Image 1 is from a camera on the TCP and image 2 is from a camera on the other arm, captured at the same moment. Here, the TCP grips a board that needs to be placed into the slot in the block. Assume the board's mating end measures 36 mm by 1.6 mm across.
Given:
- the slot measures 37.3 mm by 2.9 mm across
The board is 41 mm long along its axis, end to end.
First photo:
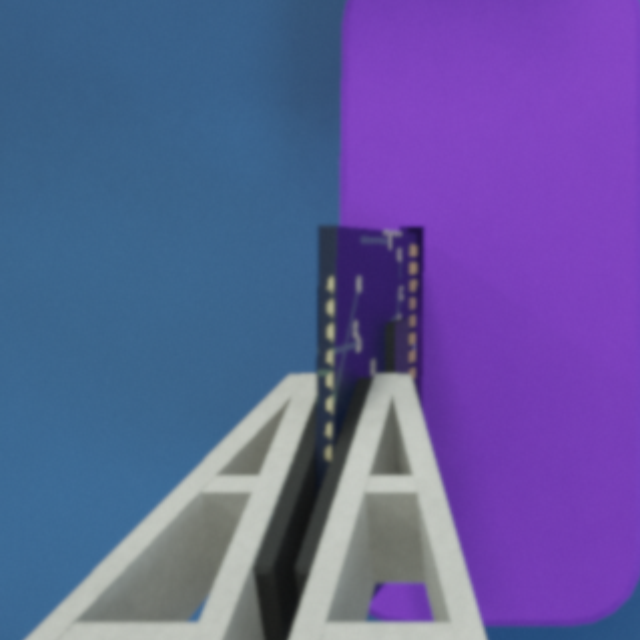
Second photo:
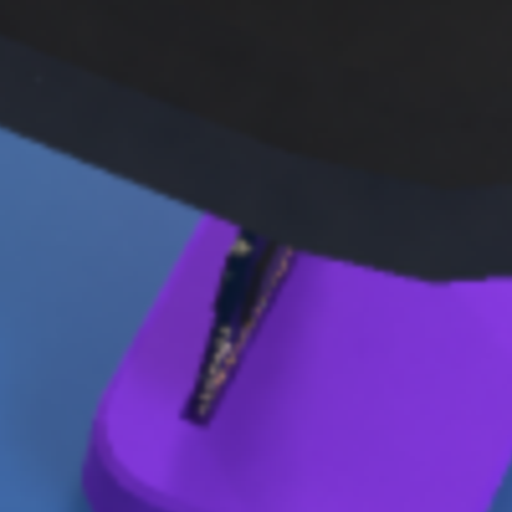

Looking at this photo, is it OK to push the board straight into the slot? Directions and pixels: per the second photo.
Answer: Yes. It's lined up and straight, so push it straight in.
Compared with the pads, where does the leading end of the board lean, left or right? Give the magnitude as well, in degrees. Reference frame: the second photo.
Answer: Unclear from this view: probably between 17° left and 16° right. A closer look or another angle would help.
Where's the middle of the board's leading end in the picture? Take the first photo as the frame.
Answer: (408, 389)
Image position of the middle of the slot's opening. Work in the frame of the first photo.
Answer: (410, 385)
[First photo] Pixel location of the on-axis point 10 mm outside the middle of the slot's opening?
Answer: (394, 394)
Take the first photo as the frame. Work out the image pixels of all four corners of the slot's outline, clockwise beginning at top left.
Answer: (399, 225), (424, 225), (421, 548), (396, 548)
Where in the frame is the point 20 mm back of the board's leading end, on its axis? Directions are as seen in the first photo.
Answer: (373, 409)
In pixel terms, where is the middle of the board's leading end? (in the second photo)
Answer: (273, 269)
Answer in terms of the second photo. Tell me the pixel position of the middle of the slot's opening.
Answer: (271, 277)
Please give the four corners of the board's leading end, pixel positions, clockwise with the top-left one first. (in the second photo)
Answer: (338, 131), (353, 137), (204, 415), (188, 408)
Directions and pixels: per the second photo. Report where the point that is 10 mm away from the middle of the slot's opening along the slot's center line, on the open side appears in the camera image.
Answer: (291, 211)
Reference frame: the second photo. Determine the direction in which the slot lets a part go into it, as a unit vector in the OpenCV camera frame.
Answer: [0.00, 0.46, 0.89]
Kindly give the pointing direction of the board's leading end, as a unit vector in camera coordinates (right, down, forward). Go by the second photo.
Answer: [0.00, 0.46, 0.89]
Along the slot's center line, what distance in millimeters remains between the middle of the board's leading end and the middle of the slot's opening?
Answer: 1.5 mm
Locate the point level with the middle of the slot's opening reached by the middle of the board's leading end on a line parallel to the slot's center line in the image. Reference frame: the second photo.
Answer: (270, 279)
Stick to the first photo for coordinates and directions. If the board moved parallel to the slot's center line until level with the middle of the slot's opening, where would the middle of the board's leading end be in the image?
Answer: (410, 388)
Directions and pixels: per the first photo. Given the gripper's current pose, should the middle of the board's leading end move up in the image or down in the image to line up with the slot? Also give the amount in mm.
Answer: 0.3 mm up
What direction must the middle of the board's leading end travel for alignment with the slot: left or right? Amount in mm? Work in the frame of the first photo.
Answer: 0.0 mm
